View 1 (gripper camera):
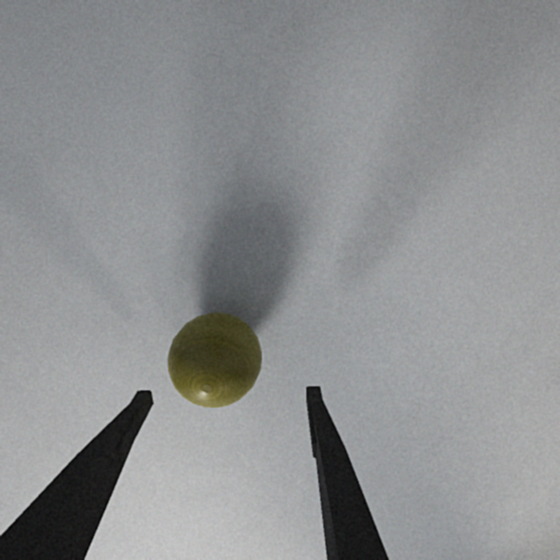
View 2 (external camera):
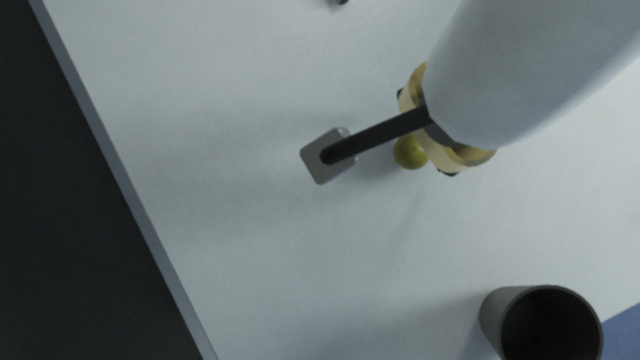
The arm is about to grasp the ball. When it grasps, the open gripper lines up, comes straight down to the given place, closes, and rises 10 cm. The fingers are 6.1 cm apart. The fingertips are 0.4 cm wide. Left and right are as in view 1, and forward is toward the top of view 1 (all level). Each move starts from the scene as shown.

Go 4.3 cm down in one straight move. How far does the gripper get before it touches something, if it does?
About 2.5 cm

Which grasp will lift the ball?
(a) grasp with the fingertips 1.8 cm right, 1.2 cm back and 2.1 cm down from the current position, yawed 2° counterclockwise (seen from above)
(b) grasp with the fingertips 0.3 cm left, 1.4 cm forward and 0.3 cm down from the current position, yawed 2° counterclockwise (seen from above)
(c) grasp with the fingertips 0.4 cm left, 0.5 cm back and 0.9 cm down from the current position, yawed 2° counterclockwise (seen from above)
(b)

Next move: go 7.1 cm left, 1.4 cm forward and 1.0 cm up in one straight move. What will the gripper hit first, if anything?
The ball

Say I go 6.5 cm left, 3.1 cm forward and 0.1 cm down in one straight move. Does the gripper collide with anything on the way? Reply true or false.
true
